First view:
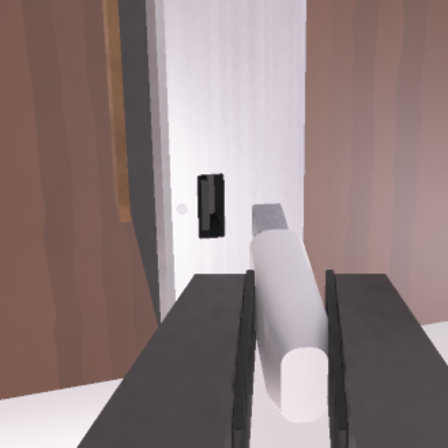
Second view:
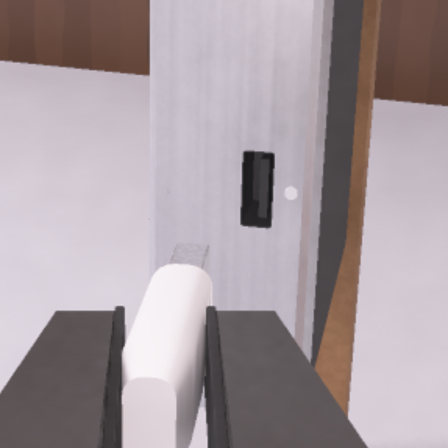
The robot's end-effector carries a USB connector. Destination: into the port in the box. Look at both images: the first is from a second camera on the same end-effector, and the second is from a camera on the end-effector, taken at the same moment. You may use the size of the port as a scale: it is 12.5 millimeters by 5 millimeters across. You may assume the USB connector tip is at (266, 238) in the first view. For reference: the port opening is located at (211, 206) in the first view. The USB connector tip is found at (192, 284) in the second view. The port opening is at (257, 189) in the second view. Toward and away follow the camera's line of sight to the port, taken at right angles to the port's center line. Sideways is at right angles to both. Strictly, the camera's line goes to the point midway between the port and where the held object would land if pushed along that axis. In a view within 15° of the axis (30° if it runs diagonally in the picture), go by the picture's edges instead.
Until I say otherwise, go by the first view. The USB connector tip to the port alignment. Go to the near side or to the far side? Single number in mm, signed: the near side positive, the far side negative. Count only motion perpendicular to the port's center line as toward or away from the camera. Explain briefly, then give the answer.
The first view: leading end at (266, 238), port at (211, 206)
The second view: leading end at (192, 284), port at (257, 189)
Let g be the gap along the axis, d the offset away from the first view's camera, and s the offset to the right in the first view
s ≈ 6.0 mm
In the first view it looks 8.0 mm out along the axis: 0.39 g + 0.92 d - 0.04 s = 8.0
In the second view it looks 15.4 mm out along the axis: 0.37 g - 0.66 d + 0.66 s = 15.4
Solving: g = 26.7 mm, d = -2.4 mm
So: -2.4
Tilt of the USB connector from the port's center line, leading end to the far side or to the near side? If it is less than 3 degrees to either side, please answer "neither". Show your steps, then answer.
If it were straight, the USB connector would be seen about 26° from end-on
It's seen about 27° from end-on
Its back end leans 27 - 26 = 1° to the far side, so its leading end points to the near side
So: neither
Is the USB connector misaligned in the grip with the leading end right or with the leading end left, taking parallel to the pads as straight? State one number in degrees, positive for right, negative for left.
-8
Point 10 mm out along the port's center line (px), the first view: (220, 227)
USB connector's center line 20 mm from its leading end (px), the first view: (282, 301)
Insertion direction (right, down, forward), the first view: [-0.23, -0.39, 0.89]
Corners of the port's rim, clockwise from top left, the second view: (242, 150), (275, 152), (271, 228), (240, 225)
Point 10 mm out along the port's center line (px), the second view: (246, 212)
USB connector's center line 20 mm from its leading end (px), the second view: (173, 343)
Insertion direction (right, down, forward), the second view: [0.23, -0.39, 0.89]
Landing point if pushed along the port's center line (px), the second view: (227, 215)
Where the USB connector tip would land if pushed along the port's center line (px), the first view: (235, 180)
